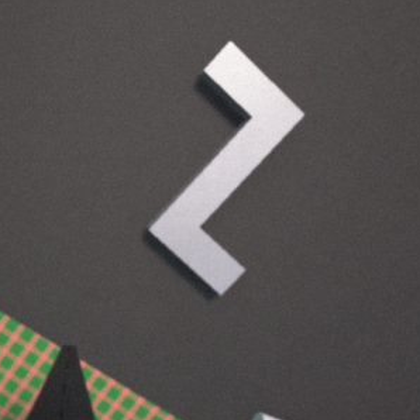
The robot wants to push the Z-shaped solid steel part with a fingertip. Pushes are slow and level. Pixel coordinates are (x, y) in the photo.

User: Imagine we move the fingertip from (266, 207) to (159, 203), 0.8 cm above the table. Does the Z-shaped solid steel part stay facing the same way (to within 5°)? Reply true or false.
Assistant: false
